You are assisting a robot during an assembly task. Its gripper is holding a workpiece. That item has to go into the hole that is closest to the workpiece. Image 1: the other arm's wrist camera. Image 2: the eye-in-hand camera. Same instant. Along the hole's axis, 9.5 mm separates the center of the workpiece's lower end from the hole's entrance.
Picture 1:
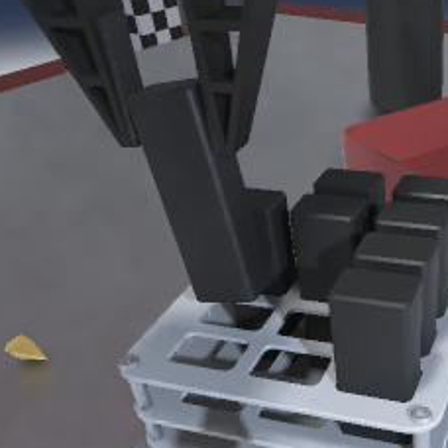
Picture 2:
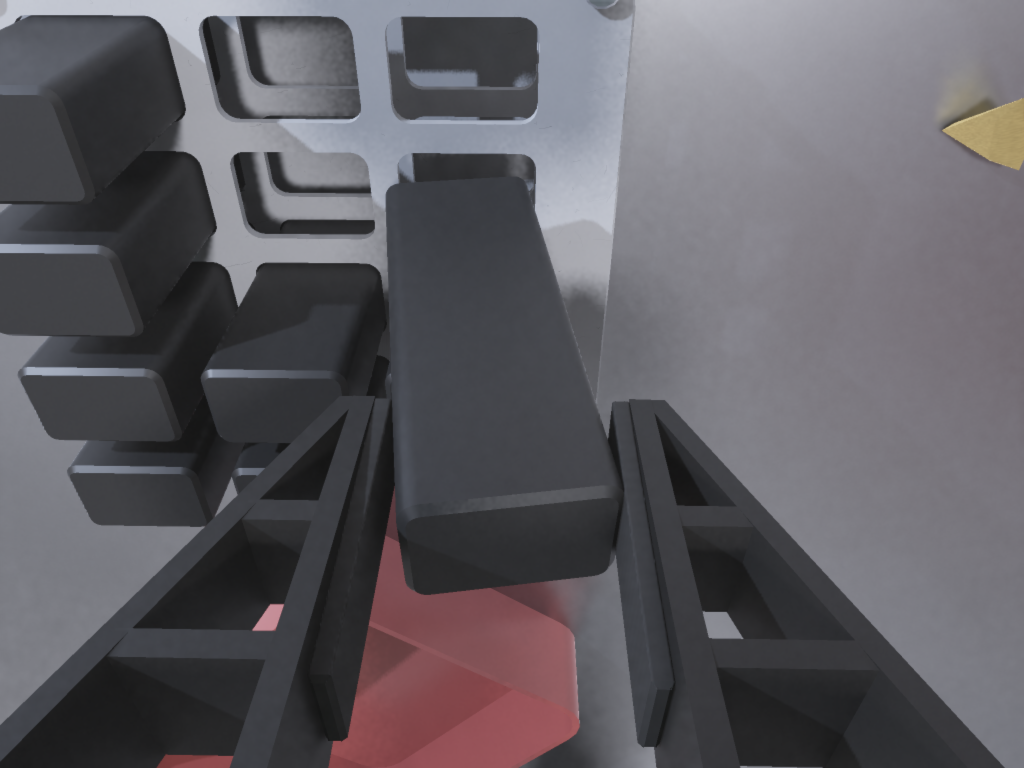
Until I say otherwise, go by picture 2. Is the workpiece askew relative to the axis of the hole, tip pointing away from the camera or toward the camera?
Toward
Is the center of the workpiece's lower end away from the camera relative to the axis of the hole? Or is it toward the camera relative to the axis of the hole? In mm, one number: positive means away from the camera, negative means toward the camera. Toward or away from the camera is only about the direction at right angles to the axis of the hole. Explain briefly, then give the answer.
Picture 2: tip at (458, 219), hole at (467, 198)
Picture 1: tip at (235, 292), hole at (237, 313)
Let g be the gap along the axis, d the offset away from picture 2's camera, and s the offset to the right in picture 2
s ≈ -1.2 mm
In picture 2 it looks 3.8 mm out along the axis: 0.42 g + 0.91 d + 0.01 s = 3.8
In picture 1 it looks 7.4 mm out along the axis: 0.83 g + 0.41 d + 0.38 s = 7.4
Solving: g = 9.6 mm, d = -0.2 mm
Answer: -0.2
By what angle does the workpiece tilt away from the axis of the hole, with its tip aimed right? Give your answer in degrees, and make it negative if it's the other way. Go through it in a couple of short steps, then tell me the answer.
Tip at (458, 219)
50 mm back along its center line: (492, 424)
If it were straight, that would be at (429, 405)
The difference has a component of 66.0 px right
At about 8.1 px/mm, that's 66.0 / 8.1 = 8.1 mm
Its back end leans asin(8.1 / 50) = 9° that way, so its tip points left
Answer: -9
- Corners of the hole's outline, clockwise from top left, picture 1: (217, 296), (278, 305), (259, 332), (195, 322)
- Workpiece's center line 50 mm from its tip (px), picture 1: (189, 149)
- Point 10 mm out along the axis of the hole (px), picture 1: (232, 290)
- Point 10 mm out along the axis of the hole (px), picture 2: (464, 223)
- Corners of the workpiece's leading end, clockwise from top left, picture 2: (389, 186), (521, 178), (520, 250), (397, 258)
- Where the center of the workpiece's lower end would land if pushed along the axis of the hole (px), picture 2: (461, 196)
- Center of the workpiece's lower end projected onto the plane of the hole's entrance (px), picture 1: (239, 314)
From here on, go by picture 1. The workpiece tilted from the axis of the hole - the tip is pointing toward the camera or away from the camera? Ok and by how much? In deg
Toward, 8°
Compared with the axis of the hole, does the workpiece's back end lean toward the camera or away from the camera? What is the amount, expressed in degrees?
Away, 8°
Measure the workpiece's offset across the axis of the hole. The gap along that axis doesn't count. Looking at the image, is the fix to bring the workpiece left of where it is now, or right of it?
The fix is to bring it left.
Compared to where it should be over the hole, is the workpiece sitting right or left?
right
